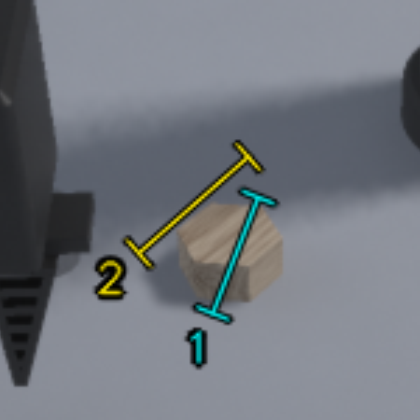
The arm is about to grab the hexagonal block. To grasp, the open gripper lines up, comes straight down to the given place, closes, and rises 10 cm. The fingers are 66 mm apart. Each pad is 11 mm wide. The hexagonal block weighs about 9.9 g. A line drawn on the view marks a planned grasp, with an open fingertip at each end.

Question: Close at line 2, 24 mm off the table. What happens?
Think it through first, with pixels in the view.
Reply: Open fingertips: [138, 253] and [248, 157]
Way in: clear.
Between the pads: nothing. They close 7 mm short of it.
Answer: The fingers miss it, and close on air.
